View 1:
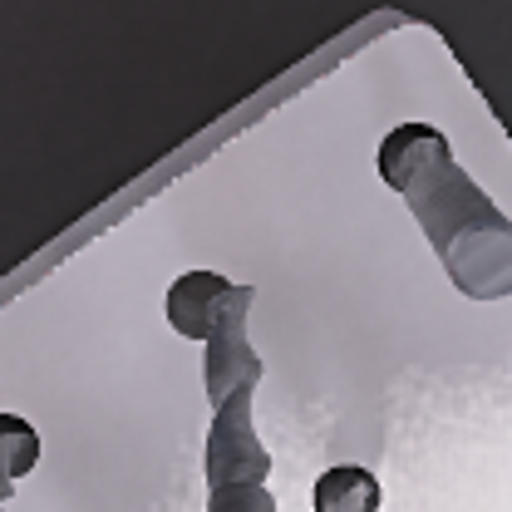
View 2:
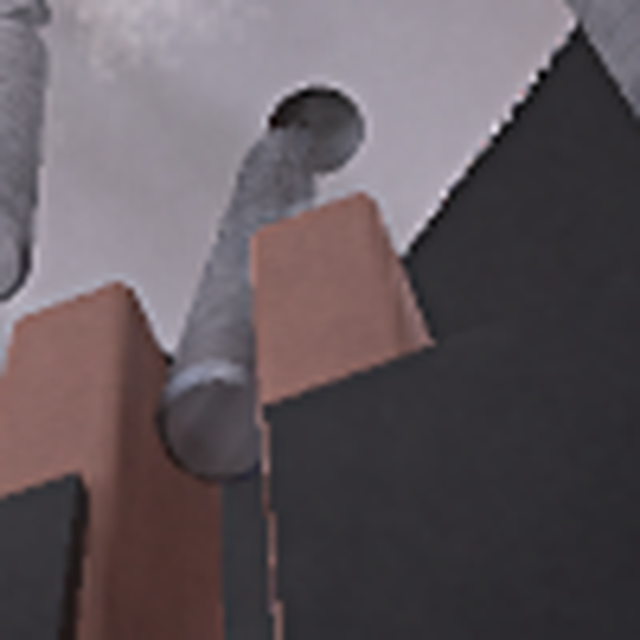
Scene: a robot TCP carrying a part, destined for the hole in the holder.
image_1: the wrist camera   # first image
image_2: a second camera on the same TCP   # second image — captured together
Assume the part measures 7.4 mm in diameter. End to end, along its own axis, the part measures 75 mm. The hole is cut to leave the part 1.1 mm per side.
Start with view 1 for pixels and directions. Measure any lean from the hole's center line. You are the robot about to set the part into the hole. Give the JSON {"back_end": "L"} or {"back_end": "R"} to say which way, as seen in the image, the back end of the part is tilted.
{"back_end": "R"}
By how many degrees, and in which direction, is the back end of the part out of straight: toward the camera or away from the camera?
16.0°, away from the camera
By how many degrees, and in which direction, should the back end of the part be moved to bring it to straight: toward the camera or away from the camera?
16.0°, toward the camera
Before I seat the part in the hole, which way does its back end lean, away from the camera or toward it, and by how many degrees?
Away from the camera, by 16.0 degrees.
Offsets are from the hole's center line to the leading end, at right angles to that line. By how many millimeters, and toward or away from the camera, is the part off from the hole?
1 mm toward the camera.
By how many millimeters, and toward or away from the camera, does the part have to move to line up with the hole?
1 mm away from the camera.
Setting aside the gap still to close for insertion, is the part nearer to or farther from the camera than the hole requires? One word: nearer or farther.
nearer
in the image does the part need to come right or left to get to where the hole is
left
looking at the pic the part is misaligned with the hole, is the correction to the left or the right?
to the left
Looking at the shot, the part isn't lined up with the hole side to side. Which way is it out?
Right
